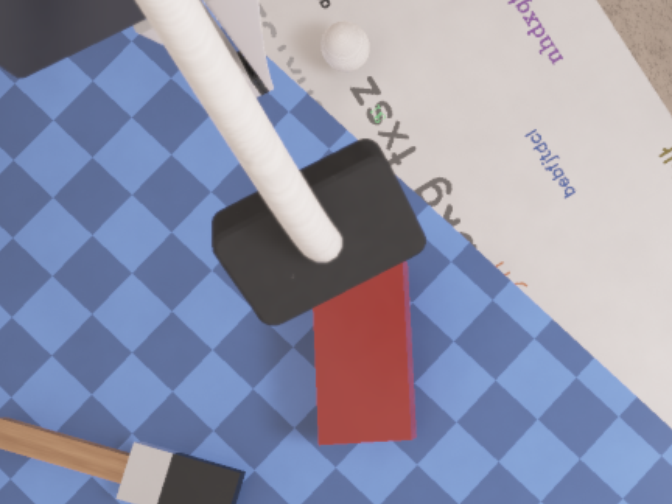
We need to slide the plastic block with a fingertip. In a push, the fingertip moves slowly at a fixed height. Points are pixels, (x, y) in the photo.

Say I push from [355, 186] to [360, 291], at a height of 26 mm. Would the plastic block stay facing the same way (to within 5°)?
Yes
